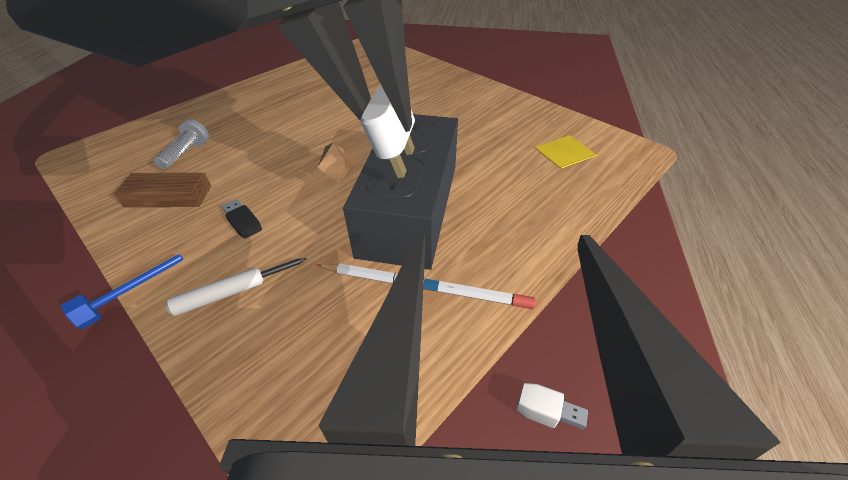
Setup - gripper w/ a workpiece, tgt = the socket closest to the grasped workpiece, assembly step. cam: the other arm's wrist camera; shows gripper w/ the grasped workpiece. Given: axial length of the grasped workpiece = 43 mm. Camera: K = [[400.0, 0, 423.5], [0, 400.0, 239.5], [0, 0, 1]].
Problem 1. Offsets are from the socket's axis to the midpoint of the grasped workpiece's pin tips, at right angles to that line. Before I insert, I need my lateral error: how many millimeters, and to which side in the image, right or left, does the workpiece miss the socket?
7.3 mm, right
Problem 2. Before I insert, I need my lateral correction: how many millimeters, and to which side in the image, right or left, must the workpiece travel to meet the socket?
7.3 mm, left
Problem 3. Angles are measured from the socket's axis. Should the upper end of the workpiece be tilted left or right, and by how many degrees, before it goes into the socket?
Right, 16 degrees
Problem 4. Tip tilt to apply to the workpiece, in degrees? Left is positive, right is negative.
+16°
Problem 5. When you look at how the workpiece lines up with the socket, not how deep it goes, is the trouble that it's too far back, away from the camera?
No
